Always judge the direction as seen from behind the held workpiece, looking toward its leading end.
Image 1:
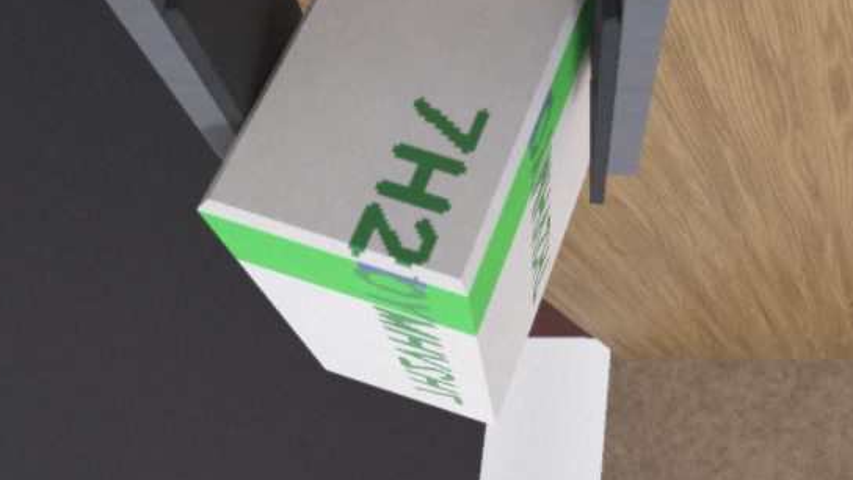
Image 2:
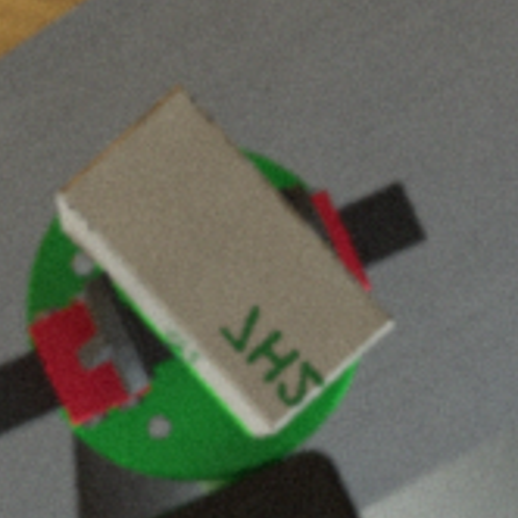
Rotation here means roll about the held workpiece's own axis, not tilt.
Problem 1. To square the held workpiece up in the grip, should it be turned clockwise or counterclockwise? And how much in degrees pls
17° counterclockwise
